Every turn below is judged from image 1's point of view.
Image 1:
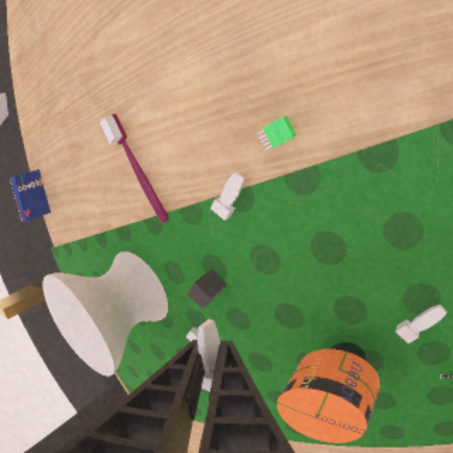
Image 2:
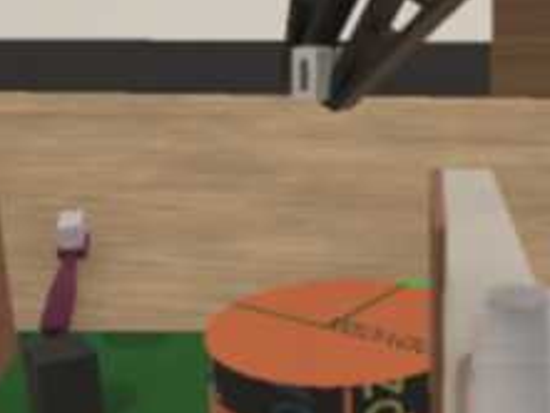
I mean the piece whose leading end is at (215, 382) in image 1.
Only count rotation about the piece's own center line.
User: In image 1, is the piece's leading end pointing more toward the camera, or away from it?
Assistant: away

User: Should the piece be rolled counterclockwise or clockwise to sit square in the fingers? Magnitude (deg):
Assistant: counterclockwise, 28°

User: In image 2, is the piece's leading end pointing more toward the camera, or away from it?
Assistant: toward
